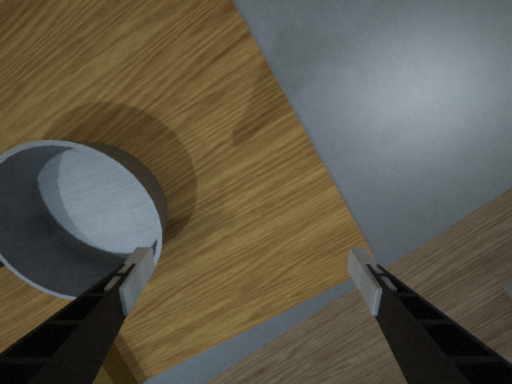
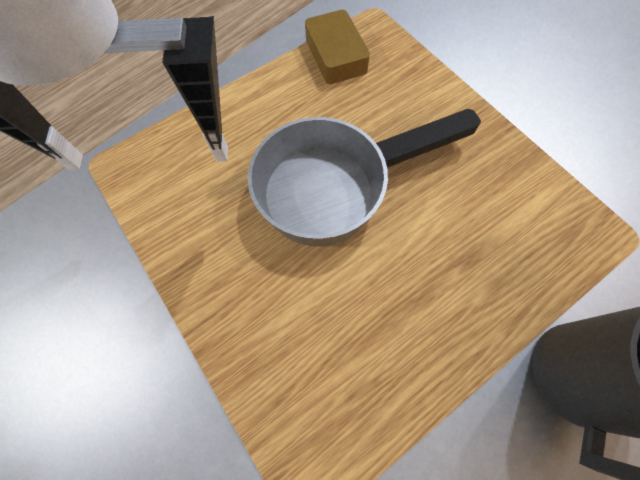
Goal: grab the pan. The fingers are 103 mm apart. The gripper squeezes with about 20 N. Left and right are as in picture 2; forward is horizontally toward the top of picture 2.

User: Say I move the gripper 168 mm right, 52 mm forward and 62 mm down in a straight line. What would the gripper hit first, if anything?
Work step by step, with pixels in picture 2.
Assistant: Path of the gripper's tip: [149, 158] to [359, 148]
Height above the table: 92 mm to 30 mm
After 167 mm, a finger hits the pan at [402, 139].
Answer: The pan
